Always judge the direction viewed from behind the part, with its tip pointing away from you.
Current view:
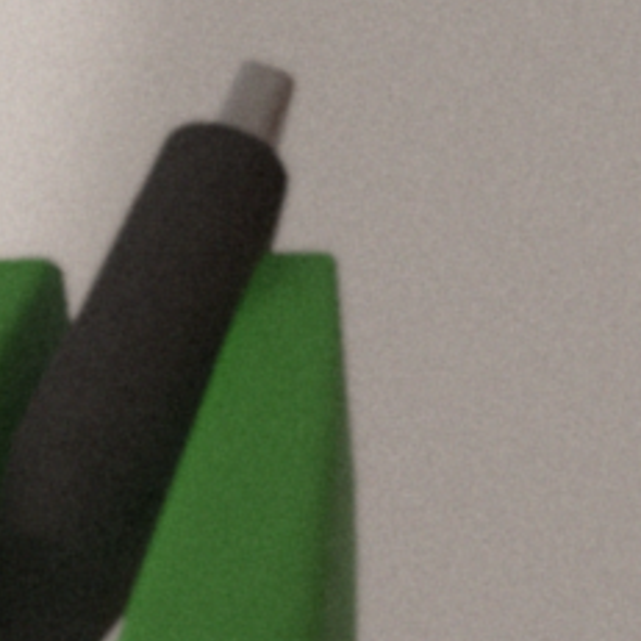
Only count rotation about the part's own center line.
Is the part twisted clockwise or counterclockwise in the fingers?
Clockwise
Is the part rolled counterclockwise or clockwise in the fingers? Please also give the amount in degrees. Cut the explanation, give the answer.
16 degrees clockwise
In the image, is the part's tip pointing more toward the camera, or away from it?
Away
